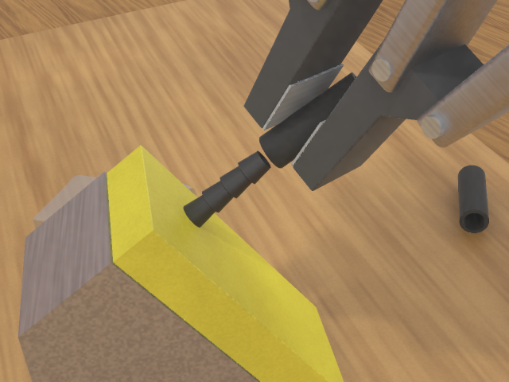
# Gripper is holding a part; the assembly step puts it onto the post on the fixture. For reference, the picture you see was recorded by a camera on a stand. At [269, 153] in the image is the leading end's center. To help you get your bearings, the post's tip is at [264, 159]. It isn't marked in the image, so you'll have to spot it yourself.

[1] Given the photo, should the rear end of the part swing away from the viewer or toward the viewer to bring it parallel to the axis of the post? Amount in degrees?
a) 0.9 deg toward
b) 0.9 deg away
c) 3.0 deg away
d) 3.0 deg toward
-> c
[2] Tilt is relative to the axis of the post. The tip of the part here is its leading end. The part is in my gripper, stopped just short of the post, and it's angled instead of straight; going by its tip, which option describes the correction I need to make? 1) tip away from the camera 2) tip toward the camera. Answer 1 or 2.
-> 2
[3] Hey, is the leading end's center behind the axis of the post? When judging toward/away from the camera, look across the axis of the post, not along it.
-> Yes
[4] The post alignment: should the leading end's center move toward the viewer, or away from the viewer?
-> Toward
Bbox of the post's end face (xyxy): [257, 150, 271, 167]
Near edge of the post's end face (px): [262, 160]
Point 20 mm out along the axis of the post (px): [330, 106]
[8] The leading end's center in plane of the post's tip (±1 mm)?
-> Yes
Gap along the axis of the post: 0.0005 m
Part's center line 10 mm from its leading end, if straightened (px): [301, 127]
